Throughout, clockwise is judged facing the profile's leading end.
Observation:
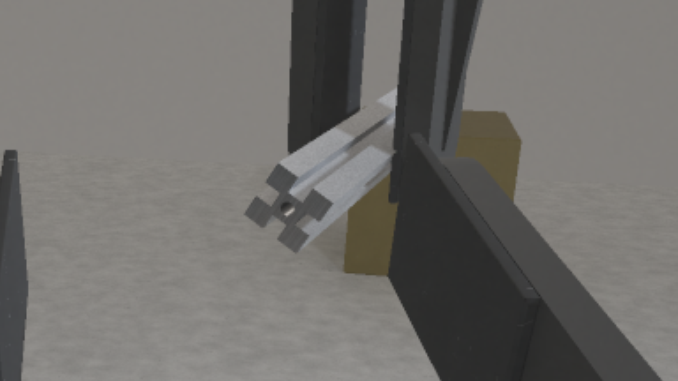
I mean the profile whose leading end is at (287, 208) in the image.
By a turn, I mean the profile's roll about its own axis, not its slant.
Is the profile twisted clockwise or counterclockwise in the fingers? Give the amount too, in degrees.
Clockwise, 31°
